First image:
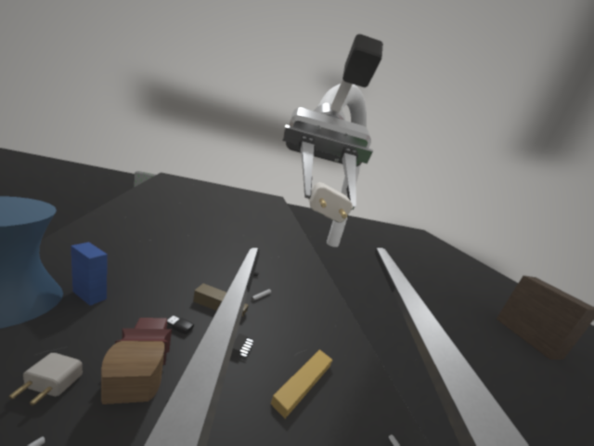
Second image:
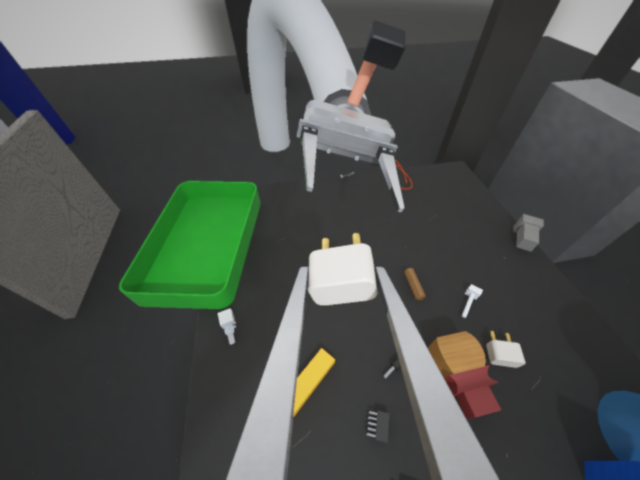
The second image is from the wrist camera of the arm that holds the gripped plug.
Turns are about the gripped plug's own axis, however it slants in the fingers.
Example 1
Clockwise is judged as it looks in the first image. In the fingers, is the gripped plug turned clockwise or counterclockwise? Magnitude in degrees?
Clockwise, 14°
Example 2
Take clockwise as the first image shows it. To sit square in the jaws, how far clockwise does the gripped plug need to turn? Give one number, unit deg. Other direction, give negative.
-14
